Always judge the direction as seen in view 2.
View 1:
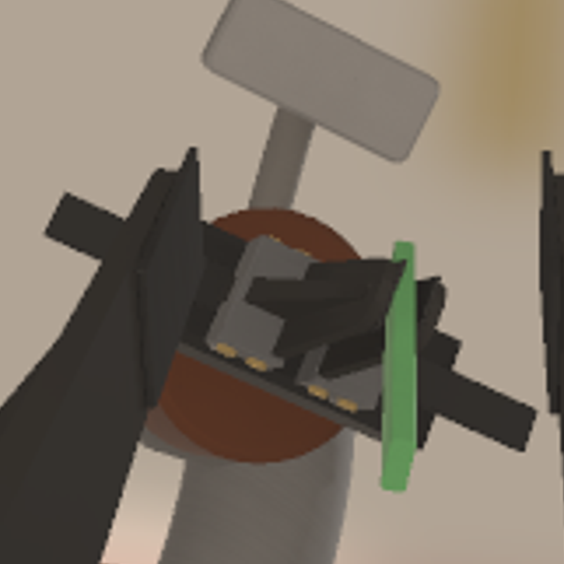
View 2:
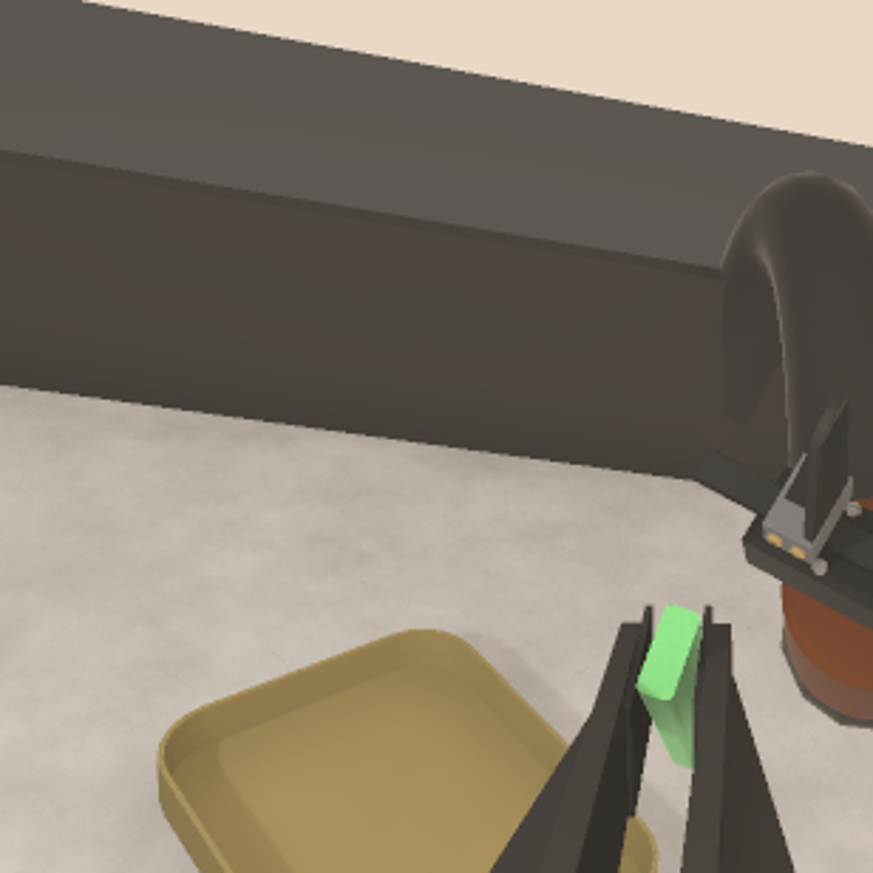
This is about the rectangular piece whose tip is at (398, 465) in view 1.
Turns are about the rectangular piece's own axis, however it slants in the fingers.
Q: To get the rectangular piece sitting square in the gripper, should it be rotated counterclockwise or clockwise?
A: Counterclockwise
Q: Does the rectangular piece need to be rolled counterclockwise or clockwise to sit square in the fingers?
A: Counterclockwise
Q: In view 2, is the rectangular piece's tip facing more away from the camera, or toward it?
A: Away
